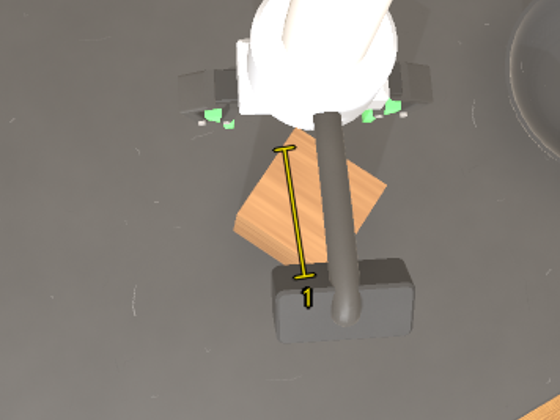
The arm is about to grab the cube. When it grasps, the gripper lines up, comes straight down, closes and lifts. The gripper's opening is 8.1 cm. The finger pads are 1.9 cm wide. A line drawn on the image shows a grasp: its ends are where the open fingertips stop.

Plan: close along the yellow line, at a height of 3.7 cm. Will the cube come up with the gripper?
No
